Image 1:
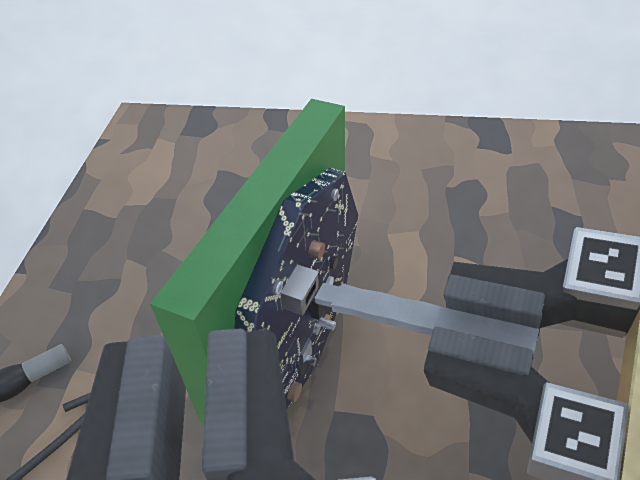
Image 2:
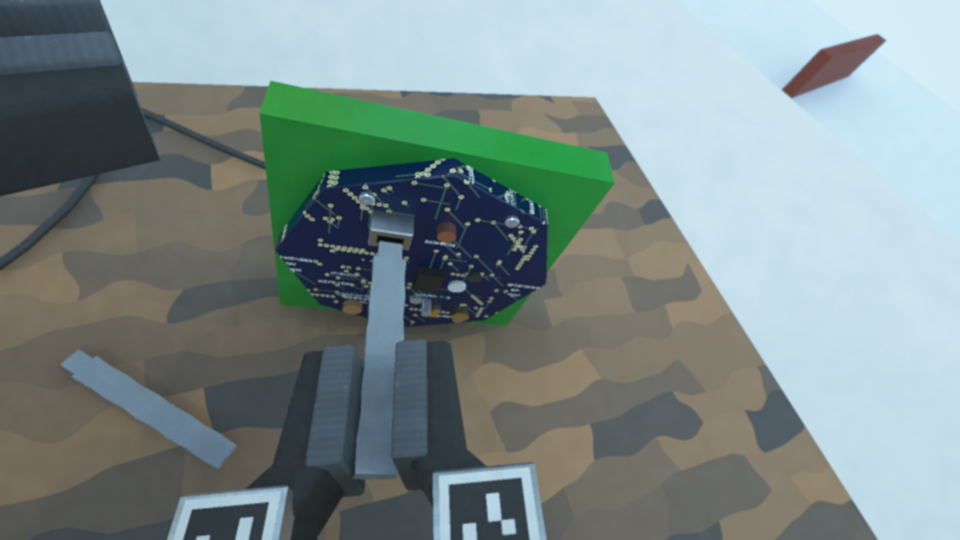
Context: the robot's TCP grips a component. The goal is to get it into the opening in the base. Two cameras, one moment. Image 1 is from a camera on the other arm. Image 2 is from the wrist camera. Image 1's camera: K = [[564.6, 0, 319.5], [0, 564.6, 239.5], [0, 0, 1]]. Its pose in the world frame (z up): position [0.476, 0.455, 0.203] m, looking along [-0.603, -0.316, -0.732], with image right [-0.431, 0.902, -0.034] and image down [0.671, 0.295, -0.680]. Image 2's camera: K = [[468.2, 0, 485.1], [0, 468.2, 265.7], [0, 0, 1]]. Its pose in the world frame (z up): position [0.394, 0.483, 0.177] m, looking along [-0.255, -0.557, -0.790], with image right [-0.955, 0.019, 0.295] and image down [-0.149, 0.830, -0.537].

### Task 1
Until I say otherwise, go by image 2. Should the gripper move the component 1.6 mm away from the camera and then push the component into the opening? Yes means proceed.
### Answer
No. Tilt the component's back end 8.3 degrees away from the camera, pivoting on its tip. Then make that move, and slide it straight in.
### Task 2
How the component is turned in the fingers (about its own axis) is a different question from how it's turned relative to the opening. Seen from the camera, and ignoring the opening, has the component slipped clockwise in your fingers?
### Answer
Yes
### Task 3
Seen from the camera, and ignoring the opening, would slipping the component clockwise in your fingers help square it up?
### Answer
No
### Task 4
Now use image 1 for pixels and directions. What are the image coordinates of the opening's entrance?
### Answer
x=310, y=293
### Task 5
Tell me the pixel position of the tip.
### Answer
x=319, y=293
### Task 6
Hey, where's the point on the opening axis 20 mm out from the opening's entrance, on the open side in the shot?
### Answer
x=374, y=314
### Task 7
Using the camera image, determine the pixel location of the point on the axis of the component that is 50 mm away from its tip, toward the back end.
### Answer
x=494, y=334
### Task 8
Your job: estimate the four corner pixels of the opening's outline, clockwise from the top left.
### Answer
x=315, y=281, x=315, y=288, x=306, y=305, x=305, y=299
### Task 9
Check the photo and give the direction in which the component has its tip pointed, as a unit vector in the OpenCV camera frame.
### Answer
[-0.90, -0.18, 0.40]
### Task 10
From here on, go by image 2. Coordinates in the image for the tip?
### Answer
x=390, y=245
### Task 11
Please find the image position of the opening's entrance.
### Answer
x=390, y=240
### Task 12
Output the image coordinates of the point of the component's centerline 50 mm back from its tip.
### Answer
x=379, y=423
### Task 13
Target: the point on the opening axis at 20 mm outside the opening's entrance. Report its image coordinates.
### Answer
x=385, y=303
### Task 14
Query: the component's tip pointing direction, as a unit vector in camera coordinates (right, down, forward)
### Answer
[-0.09, -0.75, 0.66]
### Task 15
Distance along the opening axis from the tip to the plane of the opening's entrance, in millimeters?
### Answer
2.8 mm
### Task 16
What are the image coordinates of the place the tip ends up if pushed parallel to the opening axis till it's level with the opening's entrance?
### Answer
x=391, y=237
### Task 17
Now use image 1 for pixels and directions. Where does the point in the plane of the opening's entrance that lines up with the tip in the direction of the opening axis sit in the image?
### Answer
x=310, y=290
